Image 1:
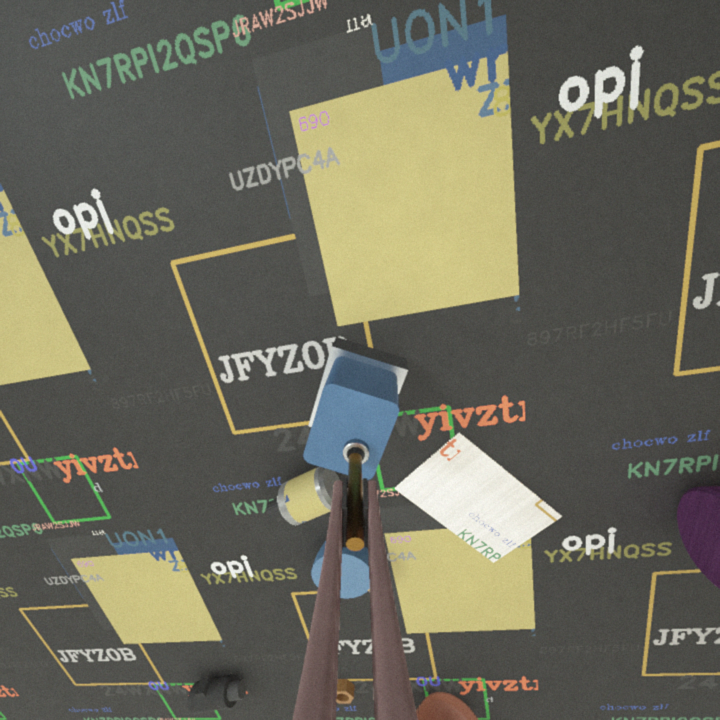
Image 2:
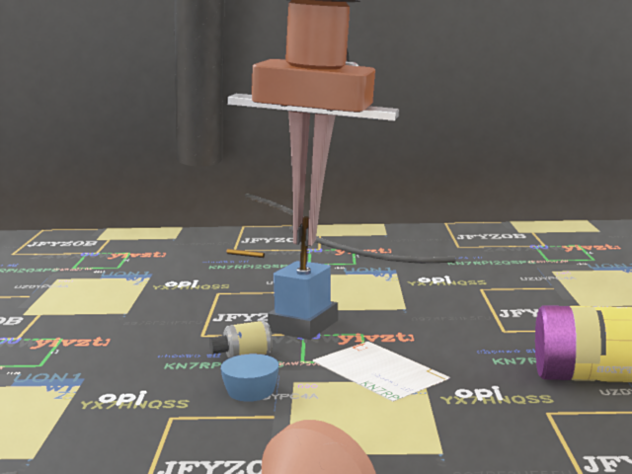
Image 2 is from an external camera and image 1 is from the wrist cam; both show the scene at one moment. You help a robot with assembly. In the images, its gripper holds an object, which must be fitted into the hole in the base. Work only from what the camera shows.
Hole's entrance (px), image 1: (355, 454)
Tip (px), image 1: (355, 458)
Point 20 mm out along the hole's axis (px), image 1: (351, 487)
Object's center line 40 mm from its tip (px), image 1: (355, 537)
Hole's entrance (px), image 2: (303, 268)
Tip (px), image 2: (303, 268)
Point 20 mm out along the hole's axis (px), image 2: (303, 244)
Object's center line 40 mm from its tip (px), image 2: (306, 220)
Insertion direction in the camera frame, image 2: [0.02, 0.96, 0.27]
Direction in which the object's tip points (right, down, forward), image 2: [-0.06, 0.95, 0.30]
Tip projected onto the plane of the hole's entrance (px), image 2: (303, 269)
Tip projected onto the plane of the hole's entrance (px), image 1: (355, 457)
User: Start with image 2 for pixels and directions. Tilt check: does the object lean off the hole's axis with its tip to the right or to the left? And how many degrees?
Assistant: Left, 4.8°
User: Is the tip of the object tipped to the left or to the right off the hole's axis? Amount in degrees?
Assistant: Left, 4.8°
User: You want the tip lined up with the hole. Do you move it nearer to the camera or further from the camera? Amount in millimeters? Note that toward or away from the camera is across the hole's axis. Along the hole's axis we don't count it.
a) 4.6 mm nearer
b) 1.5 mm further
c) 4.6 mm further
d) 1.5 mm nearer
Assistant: b
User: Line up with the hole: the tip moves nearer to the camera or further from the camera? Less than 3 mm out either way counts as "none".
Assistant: none
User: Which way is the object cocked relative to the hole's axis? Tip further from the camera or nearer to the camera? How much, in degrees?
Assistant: Further, 2.1°
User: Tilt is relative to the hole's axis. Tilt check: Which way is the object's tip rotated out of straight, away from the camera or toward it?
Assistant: The tip is rotated 2.1° away from the camera.
